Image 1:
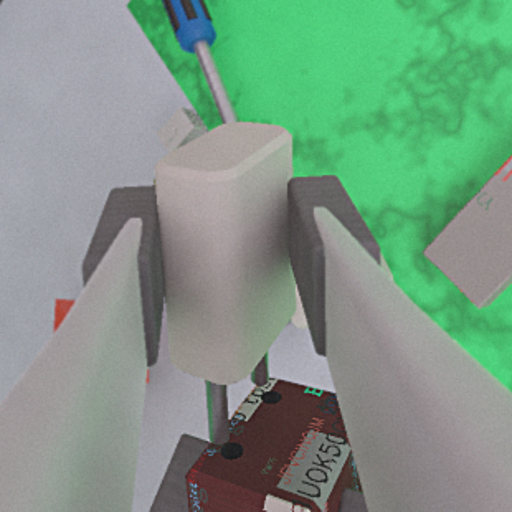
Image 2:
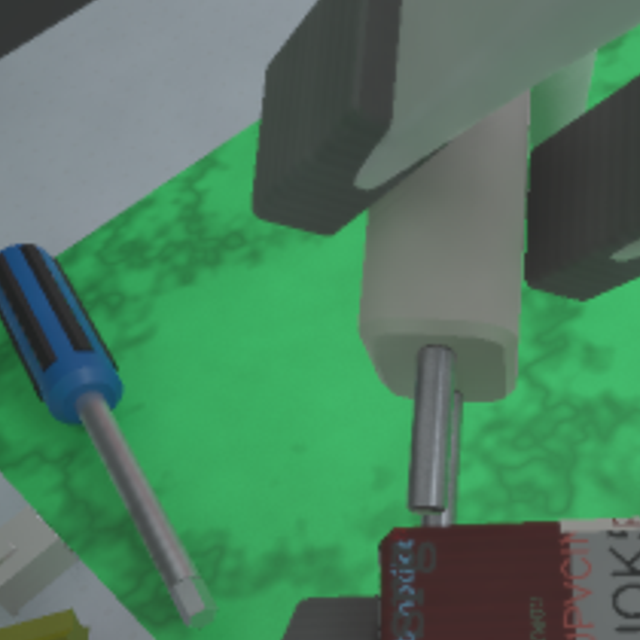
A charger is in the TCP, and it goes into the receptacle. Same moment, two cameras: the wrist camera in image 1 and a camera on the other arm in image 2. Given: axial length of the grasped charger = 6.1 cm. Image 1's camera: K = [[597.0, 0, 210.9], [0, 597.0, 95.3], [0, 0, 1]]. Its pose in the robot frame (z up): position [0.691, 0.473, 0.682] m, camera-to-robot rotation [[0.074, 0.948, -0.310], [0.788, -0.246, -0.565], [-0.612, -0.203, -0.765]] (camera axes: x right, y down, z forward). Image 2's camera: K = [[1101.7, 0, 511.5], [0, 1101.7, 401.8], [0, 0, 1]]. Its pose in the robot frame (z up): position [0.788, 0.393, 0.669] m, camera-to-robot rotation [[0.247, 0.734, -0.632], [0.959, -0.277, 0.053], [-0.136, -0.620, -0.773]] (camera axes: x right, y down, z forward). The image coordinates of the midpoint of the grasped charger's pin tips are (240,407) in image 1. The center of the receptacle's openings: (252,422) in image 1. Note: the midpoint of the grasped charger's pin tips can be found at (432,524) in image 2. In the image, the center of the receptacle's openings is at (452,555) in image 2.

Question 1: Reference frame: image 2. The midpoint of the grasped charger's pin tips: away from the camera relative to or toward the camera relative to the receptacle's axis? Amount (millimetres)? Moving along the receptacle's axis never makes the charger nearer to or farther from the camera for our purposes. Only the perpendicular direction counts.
Toward, 0.8 mm
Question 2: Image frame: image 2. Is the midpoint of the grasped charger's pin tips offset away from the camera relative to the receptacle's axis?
No
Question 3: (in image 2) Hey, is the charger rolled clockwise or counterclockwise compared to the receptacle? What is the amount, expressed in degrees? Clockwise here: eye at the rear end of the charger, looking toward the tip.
0°
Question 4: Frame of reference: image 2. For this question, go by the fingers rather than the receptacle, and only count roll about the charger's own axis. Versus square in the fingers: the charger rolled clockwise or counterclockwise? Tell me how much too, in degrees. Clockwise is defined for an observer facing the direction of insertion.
Clockwise, 31°
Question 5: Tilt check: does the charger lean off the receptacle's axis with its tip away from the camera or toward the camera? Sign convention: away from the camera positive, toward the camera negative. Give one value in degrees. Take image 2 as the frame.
5
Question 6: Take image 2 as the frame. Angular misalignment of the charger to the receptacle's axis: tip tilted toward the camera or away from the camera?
Away
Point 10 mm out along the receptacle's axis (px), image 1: (248,380)
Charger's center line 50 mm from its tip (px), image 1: (229,195)
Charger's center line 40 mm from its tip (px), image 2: (453,201)
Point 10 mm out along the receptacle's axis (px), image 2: (450,471)
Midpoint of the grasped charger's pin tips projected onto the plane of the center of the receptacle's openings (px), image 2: (433,555)
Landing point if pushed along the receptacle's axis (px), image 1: (242,422)
